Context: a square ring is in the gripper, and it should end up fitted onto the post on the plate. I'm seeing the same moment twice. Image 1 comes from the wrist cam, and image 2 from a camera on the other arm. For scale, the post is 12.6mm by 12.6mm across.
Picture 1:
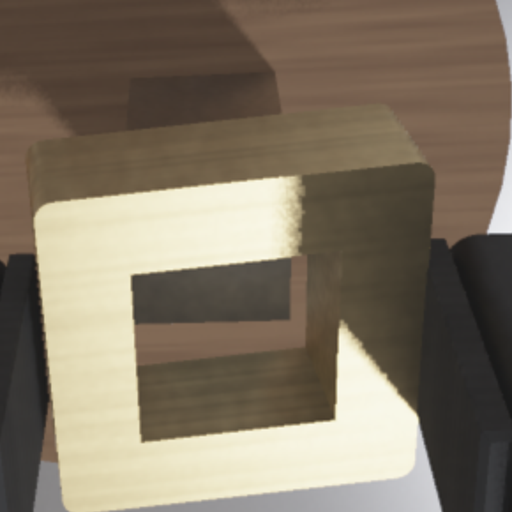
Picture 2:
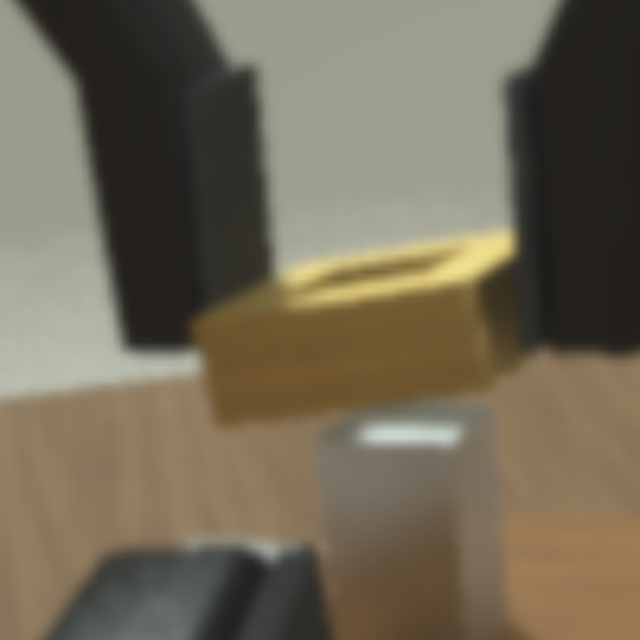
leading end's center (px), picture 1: [213, 279]
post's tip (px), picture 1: [208, 252]
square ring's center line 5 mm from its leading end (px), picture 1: [225, 315]
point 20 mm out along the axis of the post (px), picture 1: [214, 400]
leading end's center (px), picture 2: [399, 375]
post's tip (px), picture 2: [405, 420]
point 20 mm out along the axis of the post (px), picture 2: [389, 199]
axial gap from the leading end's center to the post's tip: 4.1 mm
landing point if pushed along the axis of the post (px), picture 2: [402, 420]
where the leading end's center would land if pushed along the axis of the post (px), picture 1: [212, 252]
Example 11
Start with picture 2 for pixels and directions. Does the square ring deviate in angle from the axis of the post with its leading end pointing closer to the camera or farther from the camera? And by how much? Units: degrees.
closer, 5°
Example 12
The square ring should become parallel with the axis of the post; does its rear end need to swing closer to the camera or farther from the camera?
closer
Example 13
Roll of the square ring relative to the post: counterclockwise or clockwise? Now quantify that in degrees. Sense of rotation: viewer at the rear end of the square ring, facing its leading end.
0°
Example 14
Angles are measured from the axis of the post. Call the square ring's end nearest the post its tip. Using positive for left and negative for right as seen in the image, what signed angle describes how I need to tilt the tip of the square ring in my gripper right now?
7°
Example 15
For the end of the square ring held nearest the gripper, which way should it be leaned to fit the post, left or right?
right
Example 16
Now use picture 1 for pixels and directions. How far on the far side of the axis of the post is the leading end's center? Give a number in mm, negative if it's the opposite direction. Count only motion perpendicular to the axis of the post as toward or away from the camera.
0.0
